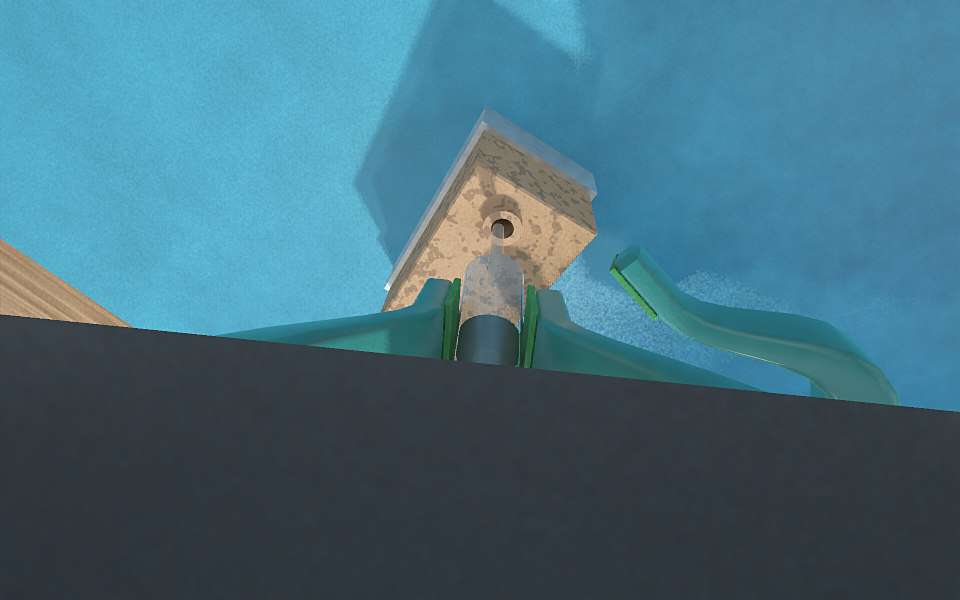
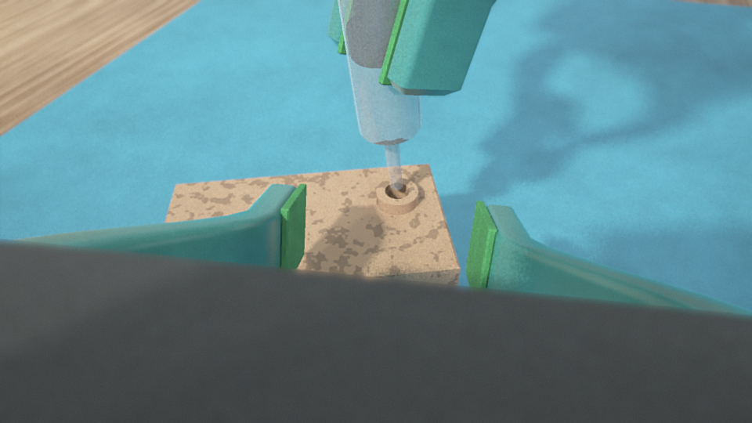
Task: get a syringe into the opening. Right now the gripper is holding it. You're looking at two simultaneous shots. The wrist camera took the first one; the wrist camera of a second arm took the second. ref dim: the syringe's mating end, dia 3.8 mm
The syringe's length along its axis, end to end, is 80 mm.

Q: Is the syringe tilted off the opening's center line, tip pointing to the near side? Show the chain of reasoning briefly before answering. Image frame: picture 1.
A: If it were straight, the syringe would be seen about 30° from end-on
It's seen about 36° from end-on
Its tail end leans 36 - 30 = 6° to the far side, so its tip points to the near side
Final answer: yes

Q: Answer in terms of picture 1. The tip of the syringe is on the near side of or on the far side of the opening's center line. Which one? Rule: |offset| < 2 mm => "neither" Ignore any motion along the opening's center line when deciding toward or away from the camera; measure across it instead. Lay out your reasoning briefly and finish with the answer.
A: Picture 1: tip at (498, 227), opening at (502, 228)
Picture 2: tip at (396, 186), opening at (397, 190)
Let g be the gap along the axis, d the offset away from picture 1's camera, and s the offset to the right in picture 1
s ≈ -1.1 mm
In picture 1 it looks -0.2 mm out along the axis: 0.5 g + 0.86 d + 0.01 s = -0.2
In picture 2 it looks 1.2 mm out along the axis: 0.75 g - 0.38 d - 0.54 s = 1.2
Solving: g = 0.5 mm, d = -0.5 mm
Final answer: neither

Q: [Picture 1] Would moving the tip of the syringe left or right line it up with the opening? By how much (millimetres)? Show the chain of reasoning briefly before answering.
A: Tip at (498, 227), opening at (502, 228)
Gap along the axis ≈ 0.6 mm
Pushed straight in, it lands at (498, 226)
Its miss has a component of 4.0 px left
Scale that way ≈ 3.68 px/mm
Offset = 4.0 / 3.68 = 1.1 mm
Final answer: 1.1 mm right

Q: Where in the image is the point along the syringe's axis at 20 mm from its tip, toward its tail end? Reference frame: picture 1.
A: (494, 277)

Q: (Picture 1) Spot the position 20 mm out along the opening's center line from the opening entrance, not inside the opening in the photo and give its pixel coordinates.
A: (498, 271)

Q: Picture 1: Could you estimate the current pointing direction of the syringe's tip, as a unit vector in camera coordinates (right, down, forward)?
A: [0.08, -0.71, 0.70]

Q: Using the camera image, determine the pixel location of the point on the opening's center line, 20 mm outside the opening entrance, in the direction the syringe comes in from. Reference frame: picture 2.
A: (398, 125)

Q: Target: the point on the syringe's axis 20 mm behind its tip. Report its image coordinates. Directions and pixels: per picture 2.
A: (389, 123)

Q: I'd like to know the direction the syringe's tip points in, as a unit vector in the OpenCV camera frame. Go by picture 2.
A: [0.11, 0.67, 0.73]

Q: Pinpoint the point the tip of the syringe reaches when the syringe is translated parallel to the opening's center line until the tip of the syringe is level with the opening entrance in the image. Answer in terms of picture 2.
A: (396, 187)
